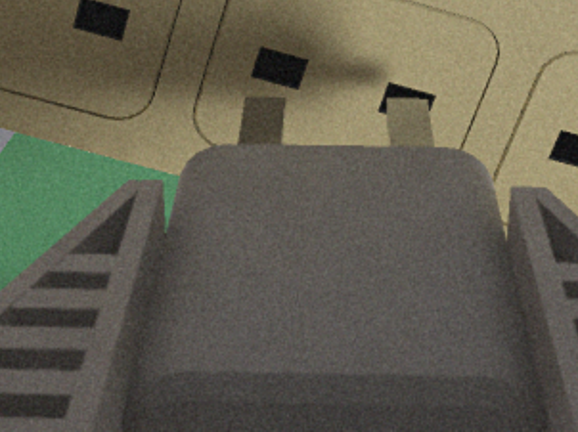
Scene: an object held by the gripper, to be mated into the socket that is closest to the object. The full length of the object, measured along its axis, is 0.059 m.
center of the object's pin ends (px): [336, 107]
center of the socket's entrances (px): [343, 86]
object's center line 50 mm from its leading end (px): [334, 372]
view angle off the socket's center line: 33°
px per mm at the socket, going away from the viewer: 5.3
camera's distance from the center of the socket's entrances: 16.7 cm
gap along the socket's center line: 8.5 mm
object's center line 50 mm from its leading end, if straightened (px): [333, 373]
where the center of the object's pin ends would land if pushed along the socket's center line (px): [336, 77]
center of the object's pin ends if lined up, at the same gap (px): [343, 116]

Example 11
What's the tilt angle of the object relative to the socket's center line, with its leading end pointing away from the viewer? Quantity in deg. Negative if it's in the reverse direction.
0

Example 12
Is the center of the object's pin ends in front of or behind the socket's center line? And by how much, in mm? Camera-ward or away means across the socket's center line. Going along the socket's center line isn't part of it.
in front, 1.6 mm

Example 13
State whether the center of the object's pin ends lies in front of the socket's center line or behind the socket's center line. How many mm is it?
in front, 1.6 mm

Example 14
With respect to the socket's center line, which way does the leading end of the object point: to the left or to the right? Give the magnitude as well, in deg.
0°

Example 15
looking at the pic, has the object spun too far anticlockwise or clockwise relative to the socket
anticlockwise

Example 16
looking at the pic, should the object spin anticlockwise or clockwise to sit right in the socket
clockwise

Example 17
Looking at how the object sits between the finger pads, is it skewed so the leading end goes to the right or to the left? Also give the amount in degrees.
0°
